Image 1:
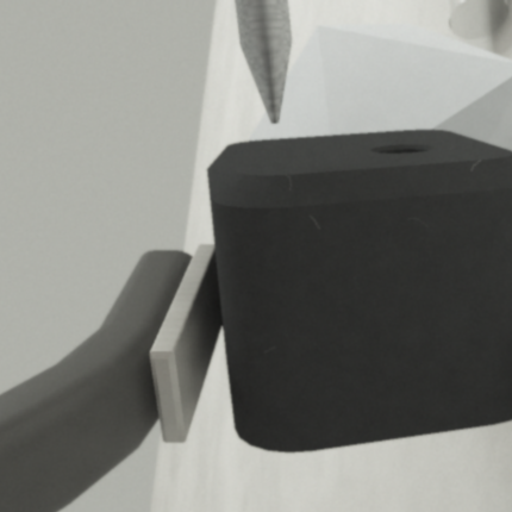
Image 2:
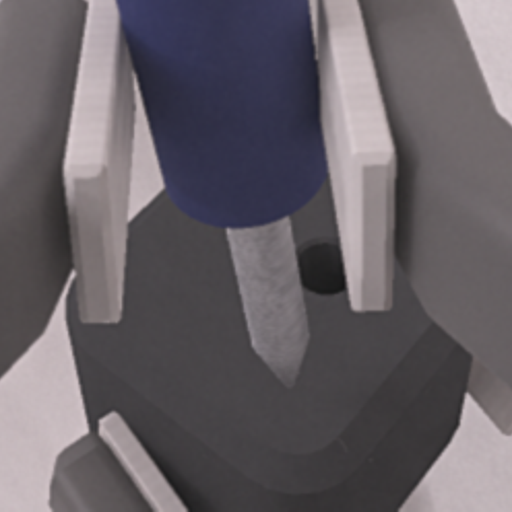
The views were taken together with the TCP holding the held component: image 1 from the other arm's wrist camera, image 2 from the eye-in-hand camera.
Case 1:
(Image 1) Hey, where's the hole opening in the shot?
(402, 148)
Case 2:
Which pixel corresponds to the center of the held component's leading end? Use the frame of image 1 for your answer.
(275, 123)
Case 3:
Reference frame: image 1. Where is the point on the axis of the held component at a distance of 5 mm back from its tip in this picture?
(268, 68)
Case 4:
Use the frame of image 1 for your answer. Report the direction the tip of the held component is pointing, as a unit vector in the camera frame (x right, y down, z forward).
[0.09, 0.98, 0.17]
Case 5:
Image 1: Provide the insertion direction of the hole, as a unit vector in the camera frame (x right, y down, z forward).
[0.04, 0.96, 0.29]
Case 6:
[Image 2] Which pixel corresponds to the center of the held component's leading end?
(289, 384)
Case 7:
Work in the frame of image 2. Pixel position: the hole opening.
(325, 266)
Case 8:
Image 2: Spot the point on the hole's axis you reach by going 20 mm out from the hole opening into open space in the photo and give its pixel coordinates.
(331, 134)
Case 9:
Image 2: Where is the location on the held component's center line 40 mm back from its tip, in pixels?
(224, 53)
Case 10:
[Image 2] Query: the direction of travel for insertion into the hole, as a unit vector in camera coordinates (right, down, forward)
[0.03, 0.70, 0.71]
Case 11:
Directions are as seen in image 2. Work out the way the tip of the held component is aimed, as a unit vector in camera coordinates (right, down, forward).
[0.14, 0.74, 0.66]
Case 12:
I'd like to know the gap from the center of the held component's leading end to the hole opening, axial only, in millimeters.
4.0 mm
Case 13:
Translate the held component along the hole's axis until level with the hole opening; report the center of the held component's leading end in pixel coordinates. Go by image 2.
(289, 407)
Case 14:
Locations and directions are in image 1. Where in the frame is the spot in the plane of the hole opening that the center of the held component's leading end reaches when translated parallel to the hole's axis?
(278, 167)
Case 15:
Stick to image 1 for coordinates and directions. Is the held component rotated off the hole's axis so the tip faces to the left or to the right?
Right
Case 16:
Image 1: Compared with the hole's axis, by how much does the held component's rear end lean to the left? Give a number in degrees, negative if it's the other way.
2.6
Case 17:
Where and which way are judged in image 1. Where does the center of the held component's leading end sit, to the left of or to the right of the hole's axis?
Left
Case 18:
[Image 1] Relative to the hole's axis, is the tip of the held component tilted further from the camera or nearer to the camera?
Nearer
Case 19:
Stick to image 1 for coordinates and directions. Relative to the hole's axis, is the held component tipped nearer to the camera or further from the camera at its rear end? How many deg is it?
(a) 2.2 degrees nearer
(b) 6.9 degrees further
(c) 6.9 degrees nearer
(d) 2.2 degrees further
b
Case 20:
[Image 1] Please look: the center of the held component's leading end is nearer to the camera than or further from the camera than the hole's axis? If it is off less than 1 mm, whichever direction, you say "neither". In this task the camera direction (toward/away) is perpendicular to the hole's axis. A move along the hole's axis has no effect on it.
Nearer
